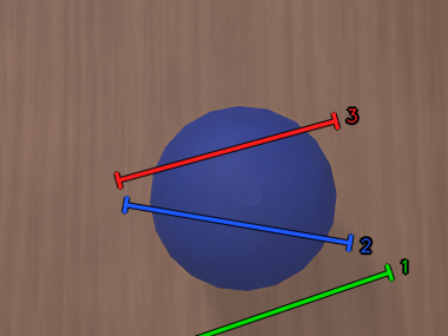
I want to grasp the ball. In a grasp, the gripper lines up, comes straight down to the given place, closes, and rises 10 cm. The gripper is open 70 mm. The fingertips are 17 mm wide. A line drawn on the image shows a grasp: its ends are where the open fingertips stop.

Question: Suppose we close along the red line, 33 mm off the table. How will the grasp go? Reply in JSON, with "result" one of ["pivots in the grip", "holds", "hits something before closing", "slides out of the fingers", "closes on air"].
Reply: {"result": "holds"}
